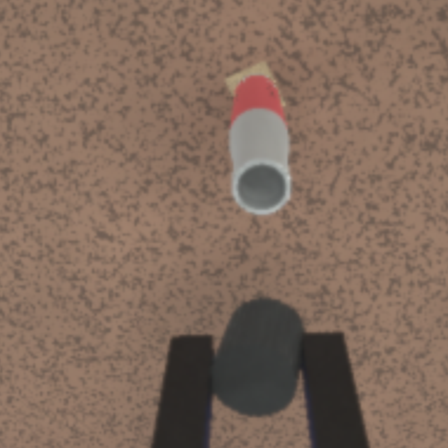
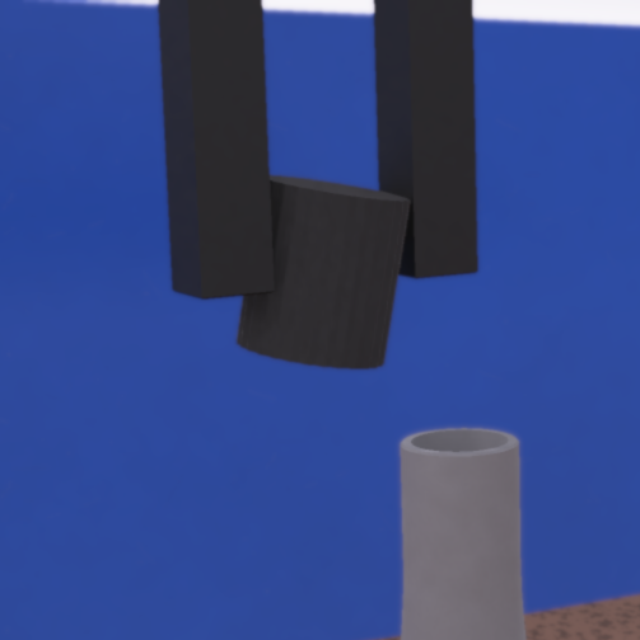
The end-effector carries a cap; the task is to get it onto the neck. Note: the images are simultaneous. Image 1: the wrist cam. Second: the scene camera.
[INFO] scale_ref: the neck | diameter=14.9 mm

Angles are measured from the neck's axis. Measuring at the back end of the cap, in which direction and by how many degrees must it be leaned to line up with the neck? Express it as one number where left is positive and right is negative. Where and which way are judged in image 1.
-9°
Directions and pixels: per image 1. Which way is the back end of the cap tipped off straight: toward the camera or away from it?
The back end is tipped toward the camera.
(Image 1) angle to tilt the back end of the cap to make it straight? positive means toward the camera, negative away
-5°
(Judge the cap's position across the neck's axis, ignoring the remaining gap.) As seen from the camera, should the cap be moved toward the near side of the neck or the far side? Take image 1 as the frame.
near
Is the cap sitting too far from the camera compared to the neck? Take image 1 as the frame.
Yes
